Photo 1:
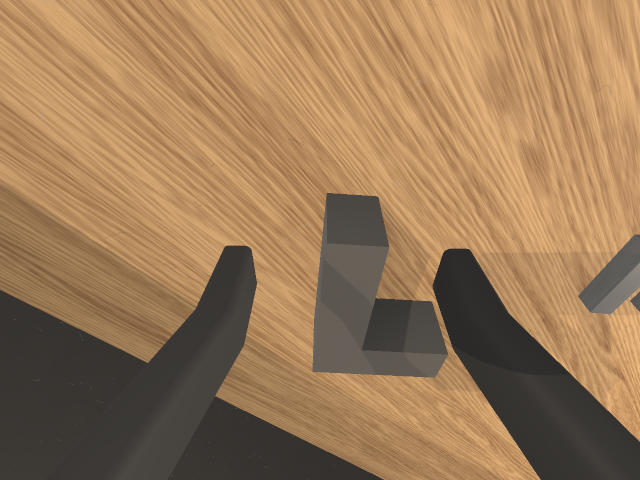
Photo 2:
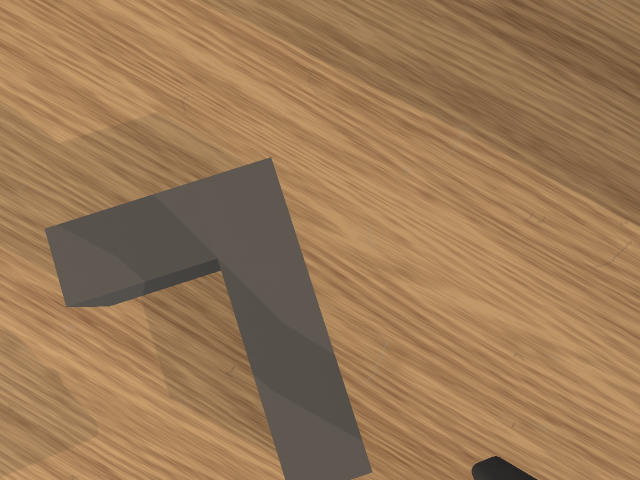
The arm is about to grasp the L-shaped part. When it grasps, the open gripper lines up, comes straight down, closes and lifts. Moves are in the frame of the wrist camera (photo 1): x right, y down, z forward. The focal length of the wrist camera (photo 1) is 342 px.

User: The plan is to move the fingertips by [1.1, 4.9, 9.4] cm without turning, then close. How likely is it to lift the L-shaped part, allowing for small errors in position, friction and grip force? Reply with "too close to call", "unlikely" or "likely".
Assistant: unlikely

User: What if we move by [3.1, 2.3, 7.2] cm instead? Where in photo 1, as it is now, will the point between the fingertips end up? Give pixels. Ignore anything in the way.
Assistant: [396, 303]

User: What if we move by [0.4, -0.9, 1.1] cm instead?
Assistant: [356, 238]

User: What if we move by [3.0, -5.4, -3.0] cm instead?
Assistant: [501, 20]

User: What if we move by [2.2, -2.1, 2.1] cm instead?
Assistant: [402, 206]

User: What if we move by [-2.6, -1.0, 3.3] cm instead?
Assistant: [272, 235]

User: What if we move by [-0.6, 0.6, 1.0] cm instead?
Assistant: [325, 285]

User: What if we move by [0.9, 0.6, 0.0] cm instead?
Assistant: [376, 290]
